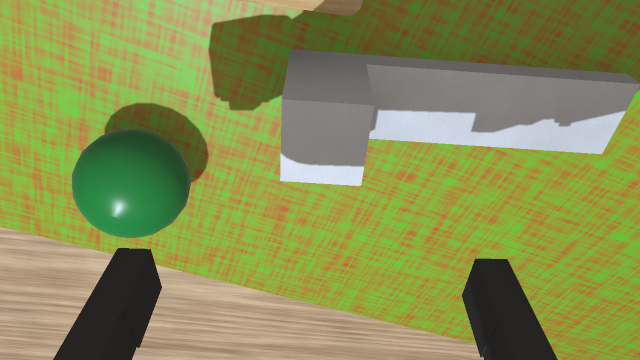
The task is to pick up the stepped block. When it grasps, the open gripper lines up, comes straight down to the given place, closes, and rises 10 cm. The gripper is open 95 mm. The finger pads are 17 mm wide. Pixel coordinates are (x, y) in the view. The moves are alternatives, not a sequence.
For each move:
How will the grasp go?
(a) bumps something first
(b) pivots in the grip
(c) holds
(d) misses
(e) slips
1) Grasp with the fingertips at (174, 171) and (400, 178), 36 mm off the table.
a
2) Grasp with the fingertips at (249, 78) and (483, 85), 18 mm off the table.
c
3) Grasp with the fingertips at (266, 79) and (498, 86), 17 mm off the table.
c
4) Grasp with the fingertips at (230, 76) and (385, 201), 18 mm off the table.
e
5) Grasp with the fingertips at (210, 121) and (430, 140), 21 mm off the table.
c
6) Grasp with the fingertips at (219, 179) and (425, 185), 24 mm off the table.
d
